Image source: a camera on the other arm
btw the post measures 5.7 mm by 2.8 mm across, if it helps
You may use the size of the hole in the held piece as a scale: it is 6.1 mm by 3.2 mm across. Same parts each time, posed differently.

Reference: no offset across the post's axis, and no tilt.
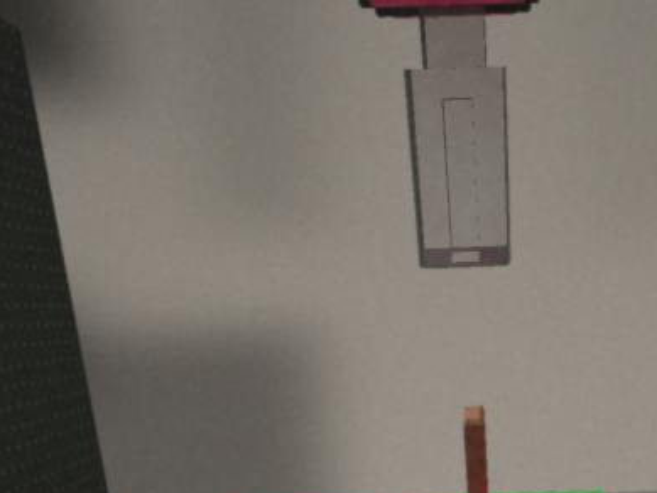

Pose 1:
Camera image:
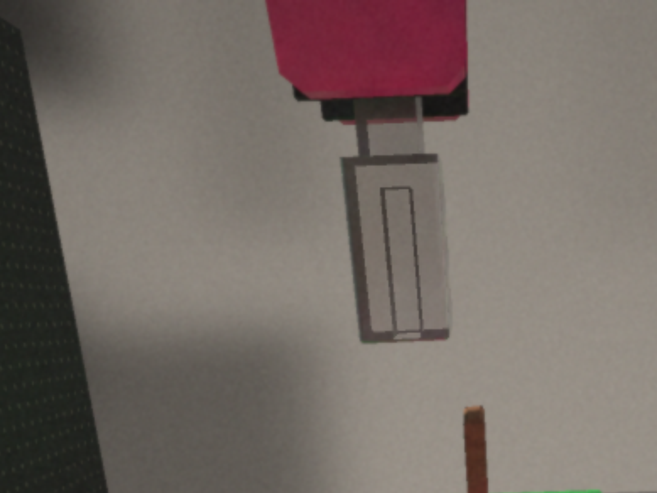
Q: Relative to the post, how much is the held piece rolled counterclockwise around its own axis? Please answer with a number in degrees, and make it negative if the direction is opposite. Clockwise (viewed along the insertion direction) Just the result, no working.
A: 0

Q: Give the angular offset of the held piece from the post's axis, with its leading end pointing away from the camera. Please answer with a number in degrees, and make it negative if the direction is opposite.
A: -9

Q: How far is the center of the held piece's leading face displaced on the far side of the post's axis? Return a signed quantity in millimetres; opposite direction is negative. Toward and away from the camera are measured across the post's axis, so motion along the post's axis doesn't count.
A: -2

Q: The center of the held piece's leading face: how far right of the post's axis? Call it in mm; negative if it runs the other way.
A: -7

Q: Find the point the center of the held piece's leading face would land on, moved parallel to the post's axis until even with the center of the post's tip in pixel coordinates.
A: (416, 421)

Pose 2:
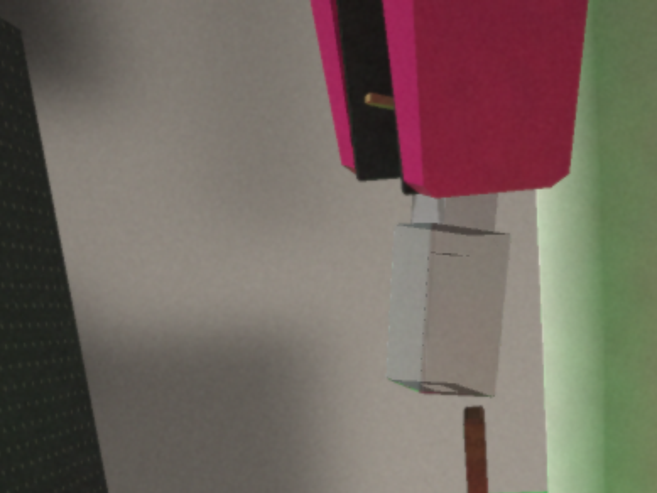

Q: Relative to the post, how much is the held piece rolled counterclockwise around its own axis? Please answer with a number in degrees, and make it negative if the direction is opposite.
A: +24

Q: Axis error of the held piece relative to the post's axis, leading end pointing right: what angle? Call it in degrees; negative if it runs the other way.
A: -9

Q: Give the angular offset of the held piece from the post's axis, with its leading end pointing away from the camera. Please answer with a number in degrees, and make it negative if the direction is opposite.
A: -12

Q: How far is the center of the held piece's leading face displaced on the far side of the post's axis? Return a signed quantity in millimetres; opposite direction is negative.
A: +1

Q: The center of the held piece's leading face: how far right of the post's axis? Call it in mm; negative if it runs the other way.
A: -4

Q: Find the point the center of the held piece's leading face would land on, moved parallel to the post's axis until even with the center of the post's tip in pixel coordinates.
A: (441, 412)
